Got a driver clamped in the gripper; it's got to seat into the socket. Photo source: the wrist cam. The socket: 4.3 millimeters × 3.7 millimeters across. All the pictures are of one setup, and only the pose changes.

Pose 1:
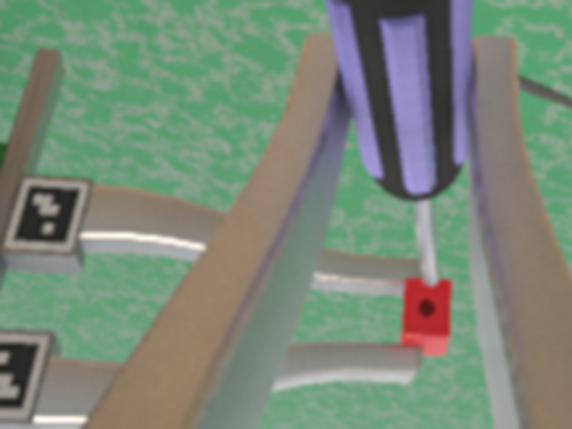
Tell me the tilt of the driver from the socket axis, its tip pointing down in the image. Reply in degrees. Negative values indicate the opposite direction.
0
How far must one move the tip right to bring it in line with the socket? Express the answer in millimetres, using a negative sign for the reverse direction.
0
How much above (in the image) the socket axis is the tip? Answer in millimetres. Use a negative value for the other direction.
0
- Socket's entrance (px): [427, 306]

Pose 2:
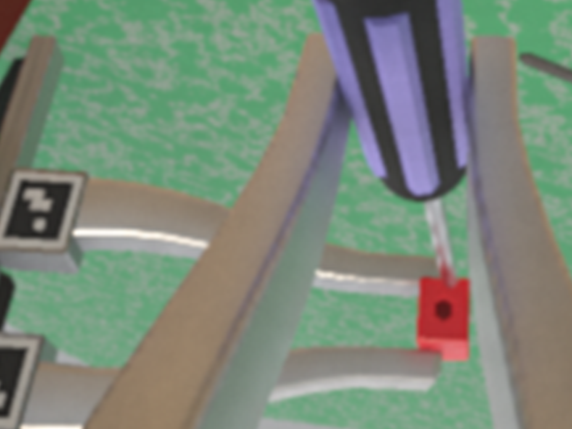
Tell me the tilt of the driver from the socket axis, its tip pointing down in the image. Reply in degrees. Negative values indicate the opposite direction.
0
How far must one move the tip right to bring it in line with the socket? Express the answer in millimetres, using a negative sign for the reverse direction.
-1
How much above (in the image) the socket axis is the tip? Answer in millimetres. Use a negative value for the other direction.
4
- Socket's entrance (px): [443, 308]

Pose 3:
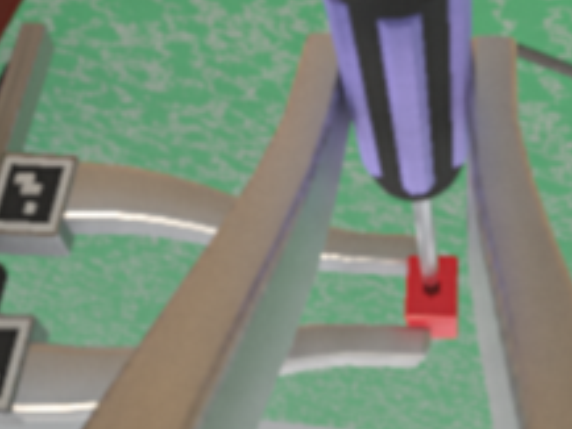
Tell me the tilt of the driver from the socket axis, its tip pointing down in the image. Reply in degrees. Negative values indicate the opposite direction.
0
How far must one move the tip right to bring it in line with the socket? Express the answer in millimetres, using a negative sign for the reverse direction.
0
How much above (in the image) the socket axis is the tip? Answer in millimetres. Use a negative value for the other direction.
0
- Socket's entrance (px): [431, 285]

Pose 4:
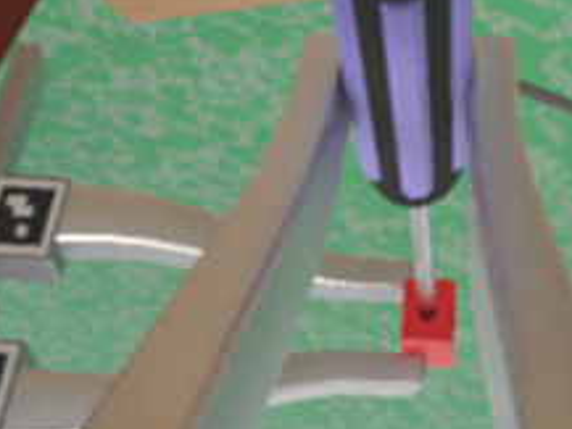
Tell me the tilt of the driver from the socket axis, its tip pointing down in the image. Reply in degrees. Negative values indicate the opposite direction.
0
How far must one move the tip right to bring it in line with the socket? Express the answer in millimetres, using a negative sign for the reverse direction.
0
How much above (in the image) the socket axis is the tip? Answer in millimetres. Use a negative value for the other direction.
0
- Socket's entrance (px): [428, 310]

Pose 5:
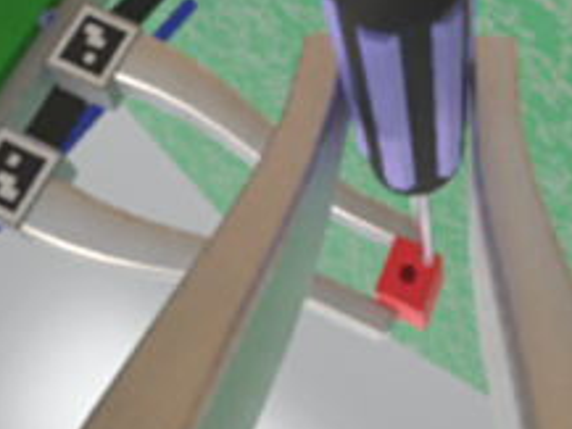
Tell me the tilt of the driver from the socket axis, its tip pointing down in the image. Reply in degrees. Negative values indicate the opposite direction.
0
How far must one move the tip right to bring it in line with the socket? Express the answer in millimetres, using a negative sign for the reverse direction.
-4
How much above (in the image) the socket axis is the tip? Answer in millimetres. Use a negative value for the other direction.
2
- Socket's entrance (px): [408, 272]

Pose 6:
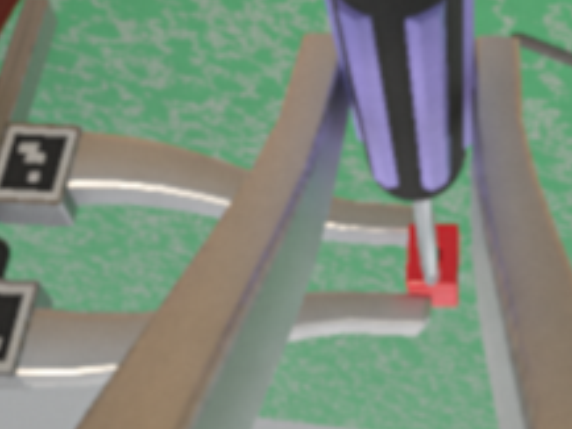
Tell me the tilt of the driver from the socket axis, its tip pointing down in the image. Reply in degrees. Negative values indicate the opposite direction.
0
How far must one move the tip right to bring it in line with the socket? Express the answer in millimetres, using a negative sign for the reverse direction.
0
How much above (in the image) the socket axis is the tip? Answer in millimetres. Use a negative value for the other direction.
-6
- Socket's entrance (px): [432, 253]

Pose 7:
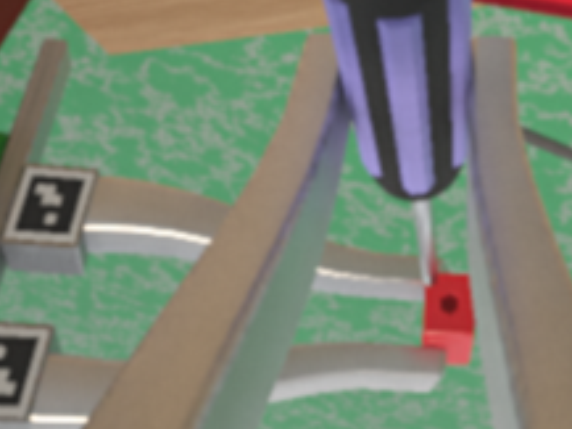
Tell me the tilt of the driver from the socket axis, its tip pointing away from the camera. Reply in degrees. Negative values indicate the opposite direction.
6
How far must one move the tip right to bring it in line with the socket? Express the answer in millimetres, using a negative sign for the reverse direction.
5
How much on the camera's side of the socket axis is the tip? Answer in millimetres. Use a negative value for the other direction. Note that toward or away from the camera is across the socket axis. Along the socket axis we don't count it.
-1
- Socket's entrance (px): [449, 302]
